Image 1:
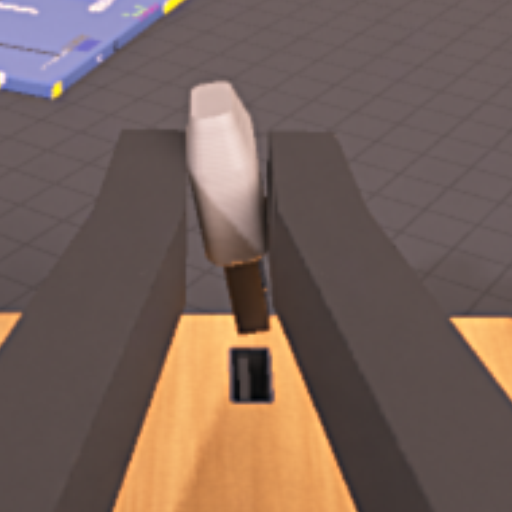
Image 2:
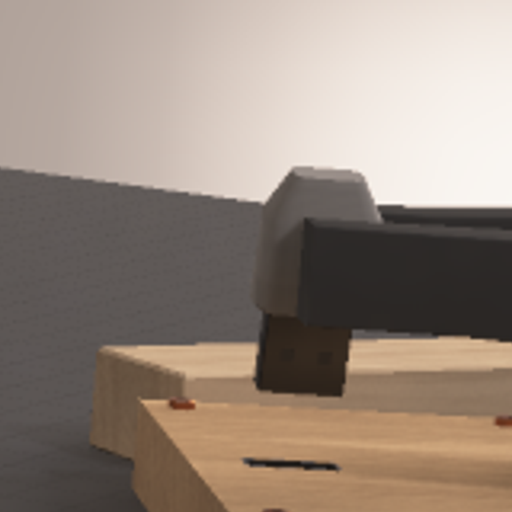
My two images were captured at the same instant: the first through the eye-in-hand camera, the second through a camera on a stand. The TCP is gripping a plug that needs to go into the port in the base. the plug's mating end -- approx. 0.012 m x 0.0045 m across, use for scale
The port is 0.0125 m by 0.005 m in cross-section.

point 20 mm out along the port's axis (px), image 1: [254, 248]
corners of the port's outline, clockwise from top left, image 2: [244, 459], [332, 463], [338, 470], [250, 465]
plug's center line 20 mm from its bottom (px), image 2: [317, 253]
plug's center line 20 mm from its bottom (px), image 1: [226, 179]
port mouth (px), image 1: [250, 374]
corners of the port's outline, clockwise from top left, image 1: [231, 348], [266, 348], [270, 402], [233, 401]
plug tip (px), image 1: [252, 309]
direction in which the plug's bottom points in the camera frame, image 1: [0.18, 0.87, 0.45]
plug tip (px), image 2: [297, 389]
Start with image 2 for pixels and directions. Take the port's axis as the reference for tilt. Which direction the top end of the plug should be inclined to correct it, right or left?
It should be inclined to the left.
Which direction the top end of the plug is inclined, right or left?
It is inclined to the right.
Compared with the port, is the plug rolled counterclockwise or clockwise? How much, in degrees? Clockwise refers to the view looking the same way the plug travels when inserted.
0.0°
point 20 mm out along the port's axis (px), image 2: [303, 322]
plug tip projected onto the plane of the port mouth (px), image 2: [291, 464]
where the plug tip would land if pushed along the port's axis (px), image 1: [250, 374]
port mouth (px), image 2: [291, 464]
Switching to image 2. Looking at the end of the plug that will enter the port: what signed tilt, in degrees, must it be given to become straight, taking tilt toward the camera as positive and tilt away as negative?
10.7°
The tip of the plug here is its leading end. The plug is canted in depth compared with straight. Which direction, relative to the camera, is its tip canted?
Away from the camera
